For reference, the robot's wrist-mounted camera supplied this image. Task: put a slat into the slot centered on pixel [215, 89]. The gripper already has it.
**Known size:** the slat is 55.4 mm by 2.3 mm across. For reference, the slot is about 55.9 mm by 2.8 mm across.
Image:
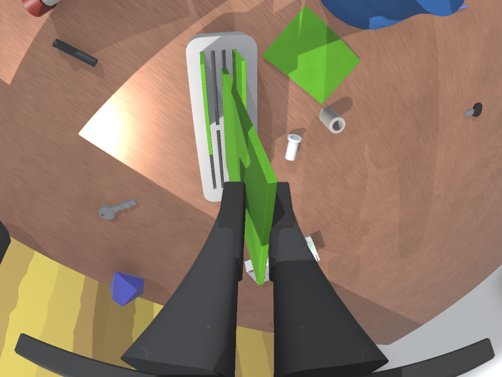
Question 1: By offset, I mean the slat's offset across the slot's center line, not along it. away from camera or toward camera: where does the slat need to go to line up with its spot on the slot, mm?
away from camera, 2.2 mm
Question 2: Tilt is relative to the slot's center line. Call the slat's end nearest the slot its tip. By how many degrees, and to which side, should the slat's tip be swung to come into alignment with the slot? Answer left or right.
2 degrees, right
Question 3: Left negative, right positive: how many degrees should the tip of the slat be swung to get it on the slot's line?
2°
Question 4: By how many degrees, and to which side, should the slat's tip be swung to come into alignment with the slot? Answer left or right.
2 degrees, right
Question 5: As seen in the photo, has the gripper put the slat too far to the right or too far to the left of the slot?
It has put it too far to the right.
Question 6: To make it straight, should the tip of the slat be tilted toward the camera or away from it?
The tip should be tilted 8° away from the camera.
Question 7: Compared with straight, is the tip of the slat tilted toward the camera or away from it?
The tip is tilted 8° toward the camera.
